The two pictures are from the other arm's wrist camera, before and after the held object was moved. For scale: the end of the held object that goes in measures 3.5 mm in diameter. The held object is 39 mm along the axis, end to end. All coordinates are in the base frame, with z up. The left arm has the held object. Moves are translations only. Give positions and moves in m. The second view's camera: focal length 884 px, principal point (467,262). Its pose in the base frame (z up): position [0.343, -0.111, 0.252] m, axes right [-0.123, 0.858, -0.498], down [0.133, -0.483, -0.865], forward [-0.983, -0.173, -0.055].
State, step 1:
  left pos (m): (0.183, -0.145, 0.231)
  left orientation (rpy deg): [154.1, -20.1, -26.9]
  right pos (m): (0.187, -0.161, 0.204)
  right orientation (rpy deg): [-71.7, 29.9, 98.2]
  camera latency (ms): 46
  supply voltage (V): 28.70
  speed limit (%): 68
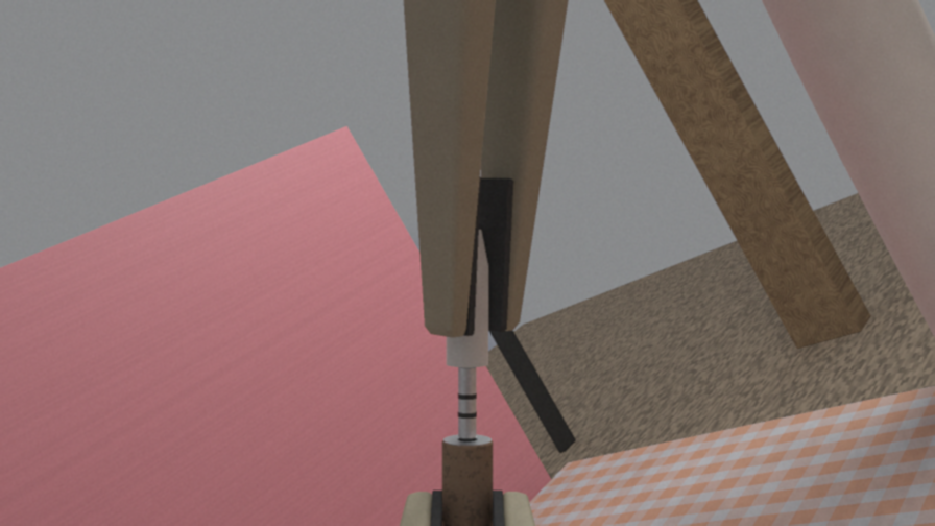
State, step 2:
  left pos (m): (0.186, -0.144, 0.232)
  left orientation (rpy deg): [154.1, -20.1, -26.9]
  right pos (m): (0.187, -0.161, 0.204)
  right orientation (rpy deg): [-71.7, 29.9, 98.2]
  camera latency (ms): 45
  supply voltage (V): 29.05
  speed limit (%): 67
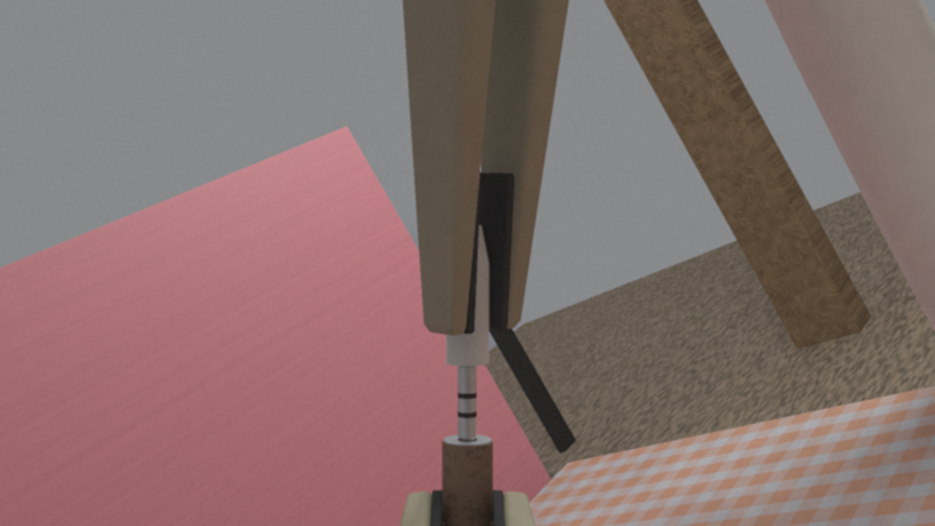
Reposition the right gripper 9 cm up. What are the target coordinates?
(0.187, -0.161, 0.294)
